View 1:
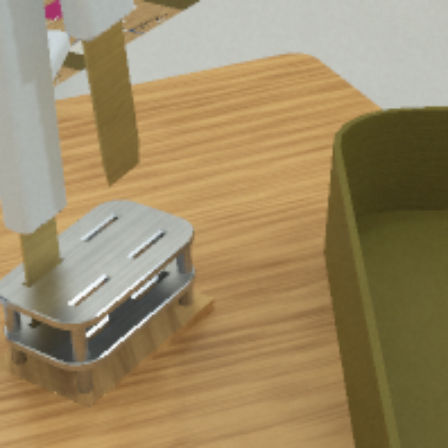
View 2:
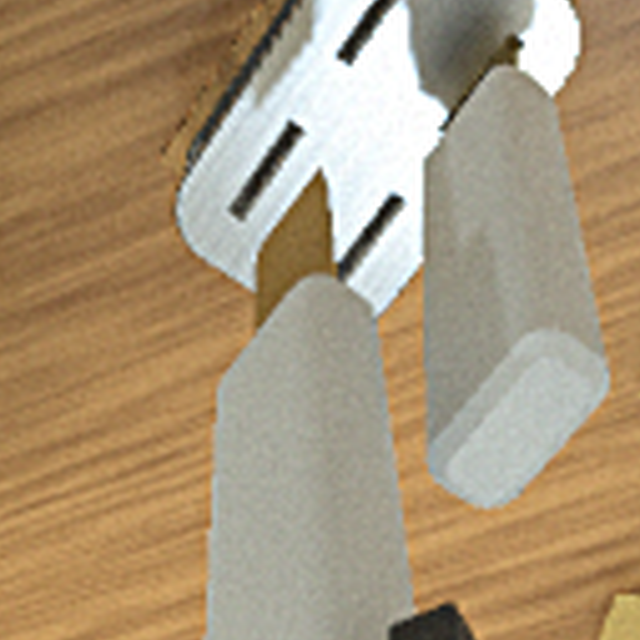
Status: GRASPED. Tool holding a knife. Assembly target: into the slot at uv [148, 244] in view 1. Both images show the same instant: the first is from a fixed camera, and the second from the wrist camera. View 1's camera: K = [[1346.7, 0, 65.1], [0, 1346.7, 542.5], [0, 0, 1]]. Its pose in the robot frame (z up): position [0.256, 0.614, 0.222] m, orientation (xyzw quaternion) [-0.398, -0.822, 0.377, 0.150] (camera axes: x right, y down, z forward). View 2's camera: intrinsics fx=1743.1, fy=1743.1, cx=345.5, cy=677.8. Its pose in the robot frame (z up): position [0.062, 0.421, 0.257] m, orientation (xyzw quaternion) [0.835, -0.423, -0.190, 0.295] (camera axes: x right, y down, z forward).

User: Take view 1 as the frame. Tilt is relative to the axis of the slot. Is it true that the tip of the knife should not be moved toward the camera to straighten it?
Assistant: No
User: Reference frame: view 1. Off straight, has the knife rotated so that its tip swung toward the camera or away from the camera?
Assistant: Away from the camera
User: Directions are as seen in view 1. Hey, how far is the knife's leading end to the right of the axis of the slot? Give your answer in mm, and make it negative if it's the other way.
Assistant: -5.9
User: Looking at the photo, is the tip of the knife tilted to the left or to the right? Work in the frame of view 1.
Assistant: To the right.
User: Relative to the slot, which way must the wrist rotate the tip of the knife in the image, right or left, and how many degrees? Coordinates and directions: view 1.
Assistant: Left, 4 degrees
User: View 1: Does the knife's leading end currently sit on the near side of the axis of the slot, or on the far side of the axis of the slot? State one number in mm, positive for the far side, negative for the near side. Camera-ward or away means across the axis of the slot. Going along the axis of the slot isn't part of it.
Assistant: -5.6
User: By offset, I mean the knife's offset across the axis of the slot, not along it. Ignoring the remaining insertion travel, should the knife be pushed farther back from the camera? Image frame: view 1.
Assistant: Yes.
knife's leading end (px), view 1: (124, 174)
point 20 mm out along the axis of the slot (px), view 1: (144, 189)
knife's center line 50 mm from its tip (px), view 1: (99, 18)
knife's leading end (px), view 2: (290, 207)
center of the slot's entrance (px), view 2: (266, 171)
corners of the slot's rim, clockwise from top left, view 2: (290, 124), (301, 131), (241, 216), (231, 210)
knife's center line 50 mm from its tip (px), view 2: (296, 358)
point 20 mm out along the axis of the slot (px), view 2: (257, 222)
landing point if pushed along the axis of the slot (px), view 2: (299, 133)
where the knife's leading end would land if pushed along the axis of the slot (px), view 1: (130, 255)
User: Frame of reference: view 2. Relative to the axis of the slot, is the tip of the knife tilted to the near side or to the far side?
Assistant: far side
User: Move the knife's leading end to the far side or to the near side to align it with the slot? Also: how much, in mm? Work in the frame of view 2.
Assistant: far side, 6.9 mm
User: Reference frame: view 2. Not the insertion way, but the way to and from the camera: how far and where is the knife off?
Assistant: 6.9 mm too close to the camera
